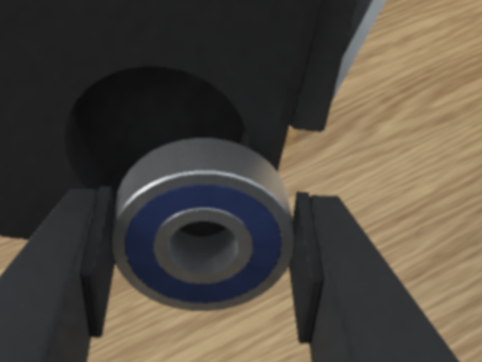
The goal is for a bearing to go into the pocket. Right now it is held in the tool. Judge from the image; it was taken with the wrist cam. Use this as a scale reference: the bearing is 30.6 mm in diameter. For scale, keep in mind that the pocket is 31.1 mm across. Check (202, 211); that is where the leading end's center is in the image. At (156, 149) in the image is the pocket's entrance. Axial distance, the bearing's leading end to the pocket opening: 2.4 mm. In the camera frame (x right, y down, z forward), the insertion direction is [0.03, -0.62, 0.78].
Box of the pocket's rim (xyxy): [64, 66, 247, 218]
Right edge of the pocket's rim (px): (247, 156)
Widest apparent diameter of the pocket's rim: 184 px
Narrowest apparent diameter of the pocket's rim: 150 px
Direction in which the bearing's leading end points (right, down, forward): [-0.01, -0.58, 0.81]
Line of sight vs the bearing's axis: 38 deg
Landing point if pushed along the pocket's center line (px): (202, 203)

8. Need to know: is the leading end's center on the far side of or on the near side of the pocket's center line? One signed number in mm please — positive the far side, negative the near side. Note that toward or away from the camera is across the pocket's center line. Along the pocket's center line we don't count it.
+11.1

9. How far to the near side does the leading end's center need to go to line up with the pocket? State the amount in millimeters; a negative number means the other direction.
+11.1
